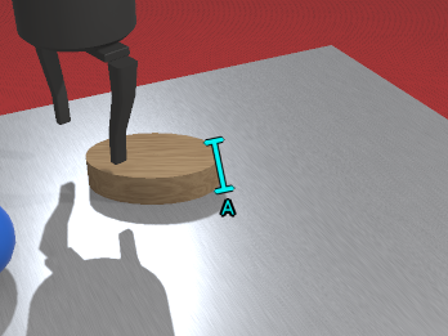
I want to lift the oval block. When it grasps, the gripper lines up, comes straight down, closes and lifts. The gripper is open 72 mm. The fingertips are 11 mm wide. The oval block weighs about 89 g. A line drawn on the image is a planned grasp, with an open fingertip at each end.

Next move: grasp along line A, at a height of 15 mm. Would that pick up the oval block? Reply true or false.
false
